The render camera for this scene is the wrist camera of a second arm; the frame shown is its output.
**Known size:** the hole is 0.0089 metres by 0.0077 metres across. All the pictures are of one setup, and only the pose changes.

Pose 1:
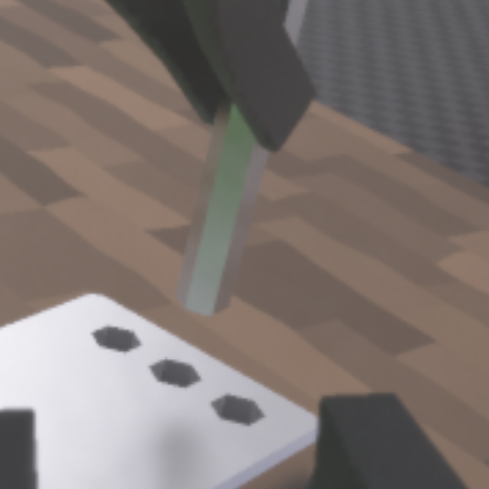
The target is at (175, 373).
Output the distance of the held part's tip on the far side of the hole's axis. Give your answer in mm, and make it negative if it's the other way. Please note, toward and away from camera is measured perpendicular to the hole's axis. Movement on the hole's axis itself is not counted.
0.8
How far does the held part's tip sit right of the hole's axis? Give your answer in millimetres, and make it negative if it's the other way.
1.5
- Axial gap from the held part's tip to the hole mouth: 12.6 mm

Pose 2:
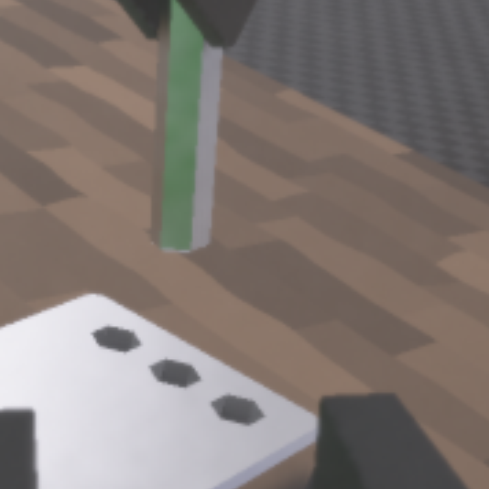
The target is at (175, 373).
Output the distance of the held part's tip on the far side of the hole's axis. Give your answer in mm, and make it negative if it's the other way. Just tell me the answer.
-10.8
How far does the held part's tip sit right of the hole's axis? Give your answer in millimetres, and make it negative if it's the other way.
-3.6
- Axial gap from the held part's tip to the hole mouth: 26.9 mm

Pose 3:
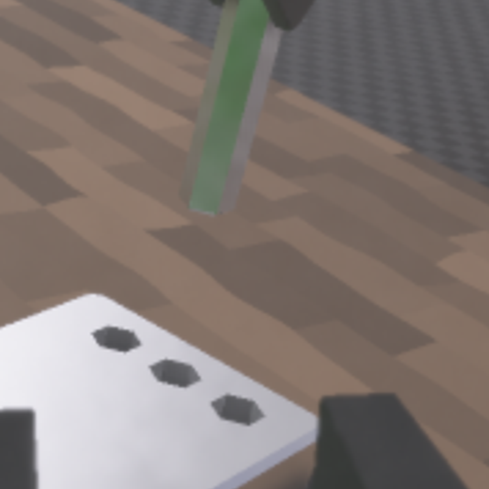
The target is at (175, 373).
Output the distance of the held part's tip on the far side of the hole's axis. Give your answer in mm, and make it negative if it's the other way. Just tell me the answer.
0.2
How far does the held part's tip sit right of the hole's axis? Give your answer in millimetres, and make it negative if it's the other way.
-1.3
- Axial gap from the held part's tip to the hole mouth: 28.9 mm

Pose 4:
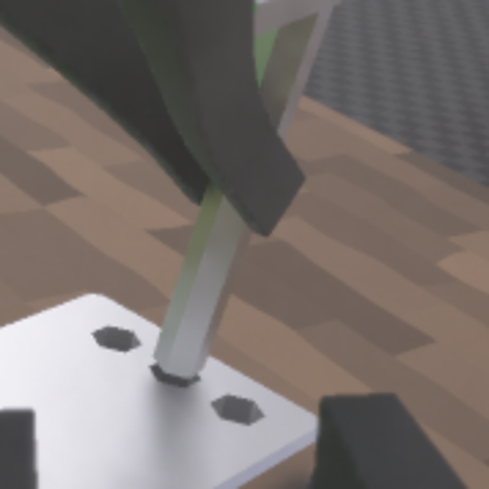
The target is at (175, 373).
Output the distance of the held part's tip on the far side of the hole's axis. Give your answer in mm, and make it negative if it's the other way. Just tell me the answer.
0.1
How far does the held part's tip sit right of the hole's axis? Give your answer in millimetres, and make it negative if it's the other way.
0.1
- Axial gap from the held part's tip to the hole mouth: 1.4 mm

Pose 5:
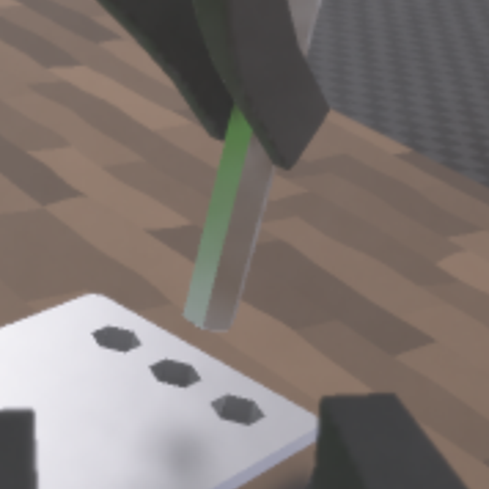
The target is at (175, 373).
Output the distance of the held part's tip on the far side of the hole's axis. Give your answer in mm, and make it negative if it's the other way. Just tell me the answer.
-1.9
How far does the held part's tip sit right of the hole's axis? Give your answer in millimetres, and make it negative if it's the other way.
3.2
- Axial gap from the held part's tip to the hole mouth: 11.6 mm

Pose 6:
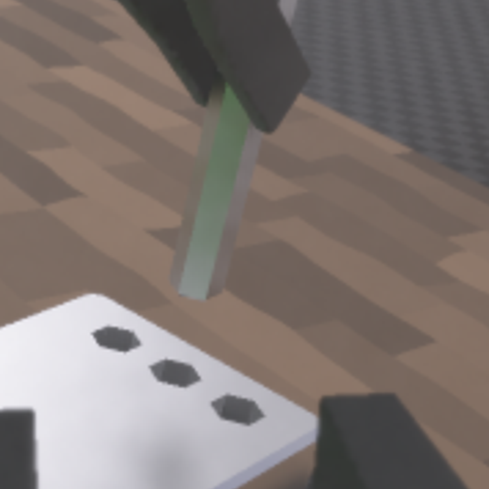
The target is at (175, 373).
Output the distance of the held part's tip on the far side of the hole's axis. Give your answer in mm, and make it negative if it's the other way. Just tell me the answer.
0.0
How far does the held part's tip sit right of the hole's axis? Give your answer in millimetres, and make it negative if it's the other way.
0.0
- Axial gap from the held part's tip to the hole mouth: 15.2 mm

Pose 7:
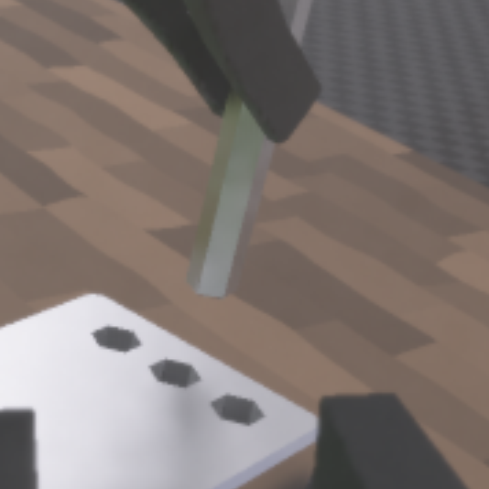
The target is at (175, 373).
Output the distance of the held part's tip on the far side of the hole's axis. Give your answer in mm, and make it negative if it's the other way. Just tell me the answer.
11.7
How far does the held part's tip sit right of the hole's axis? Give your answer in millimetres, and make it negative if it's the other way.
2.4
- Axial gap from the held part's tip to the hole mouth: 10.2 mm

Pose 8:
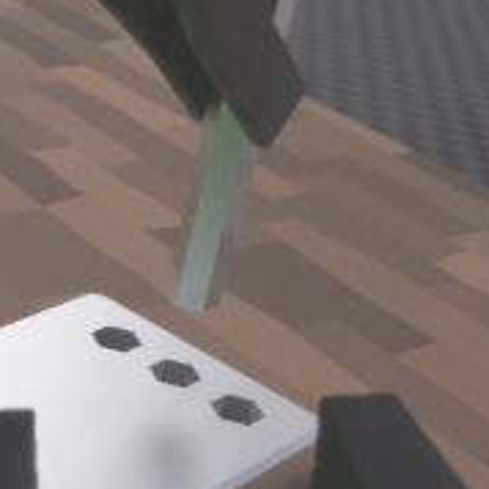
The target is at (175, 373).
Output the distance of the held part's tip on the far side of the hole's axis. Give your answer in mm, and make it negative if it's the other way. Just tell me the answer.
0.0
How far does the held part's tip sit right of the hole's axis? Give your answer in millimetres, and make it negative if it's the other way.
0.0
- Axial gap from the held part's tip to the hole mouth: 13.2 mm
